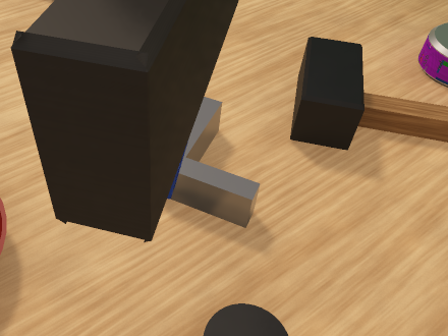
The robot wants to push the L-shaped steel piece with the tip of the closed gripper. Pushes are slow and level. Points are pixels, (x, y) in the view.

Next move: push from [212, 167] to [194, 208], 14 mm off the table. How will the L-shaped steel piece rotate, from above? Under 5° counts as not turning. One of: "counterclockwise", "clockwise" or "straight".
clockwise
